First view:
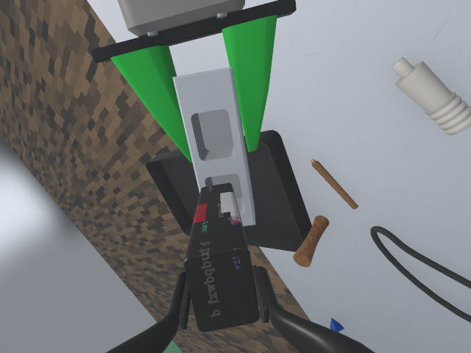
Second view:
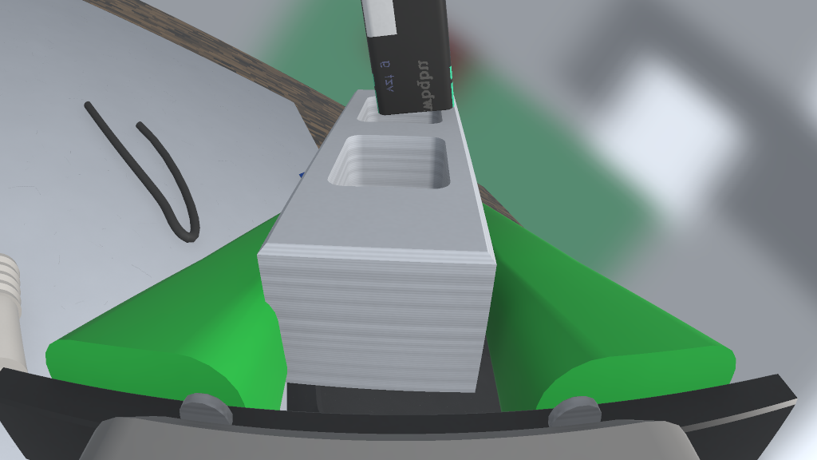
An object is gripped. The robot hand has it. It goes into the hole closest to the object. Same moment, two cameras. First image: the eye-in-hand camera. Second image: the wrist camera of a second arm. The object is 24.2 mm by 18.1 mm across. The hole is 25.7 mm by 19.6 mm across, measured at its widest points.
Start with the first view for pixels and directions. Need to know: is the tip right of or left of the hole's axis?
left
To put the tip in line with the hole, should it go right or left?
right
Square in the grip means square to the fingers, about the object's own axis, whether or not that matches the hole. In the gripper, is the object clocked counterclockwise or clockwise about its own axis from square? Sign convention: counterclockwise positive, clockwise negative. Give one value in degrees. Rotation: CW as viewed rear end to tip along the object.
7
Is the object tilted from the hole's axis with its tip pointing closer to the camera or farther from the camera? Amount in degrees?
farther, 11°
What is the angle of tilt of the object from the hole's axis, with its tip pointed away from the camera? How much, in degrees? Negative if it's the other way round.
11
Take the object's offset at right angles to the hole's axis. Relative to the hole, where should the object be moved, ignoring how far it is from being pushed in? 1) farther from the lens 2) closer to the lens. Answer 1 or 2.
2
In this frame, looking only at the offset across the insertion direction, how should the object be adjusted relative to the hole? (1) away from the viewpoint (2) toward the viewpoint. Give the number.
2
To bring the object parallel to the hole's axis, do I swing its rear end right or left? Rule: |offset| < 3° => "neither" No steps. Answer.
left
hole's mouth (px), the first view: (225, 196)
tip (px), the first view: (219, 205)
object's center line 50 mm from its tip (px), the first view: (221, 246)
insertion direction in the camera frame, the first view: [0.03, -0.37, 0.93]
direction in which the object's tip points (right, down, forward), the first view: [-0.07, -0.20, 0.98]
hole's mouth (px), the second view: (401, 108)
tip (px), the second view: (416, 94)
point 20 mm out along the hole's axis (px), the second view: (403, 28)
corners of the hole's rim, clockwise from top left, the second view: (368, 96), (439, 98), (442, 124), (355, 121)
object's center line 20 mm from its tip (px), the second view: (408, 18)
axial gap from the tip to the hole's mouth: 2.9 mm
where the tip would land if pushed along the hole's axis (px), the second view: (416, 105)
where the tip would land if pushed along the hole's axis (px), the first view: (220, 202)
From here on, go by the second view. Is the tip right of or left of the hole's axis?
right
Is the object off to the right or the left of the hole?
It's off to the right.
